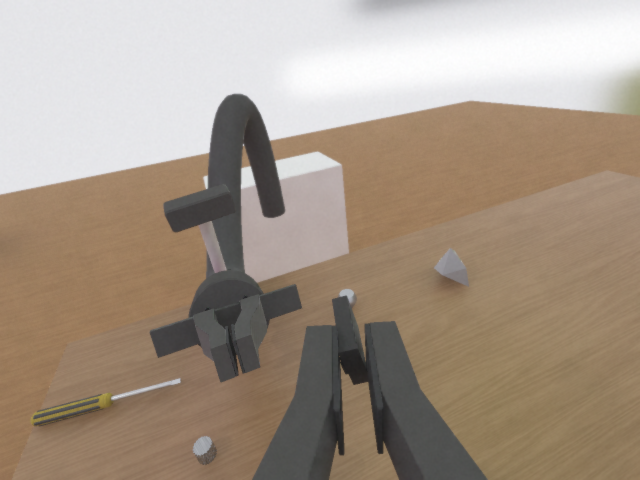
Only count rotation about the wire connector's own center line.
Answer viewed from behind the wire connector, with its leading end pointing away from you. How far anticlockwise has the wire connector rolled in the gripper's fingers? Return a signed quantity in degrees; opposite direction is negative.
11
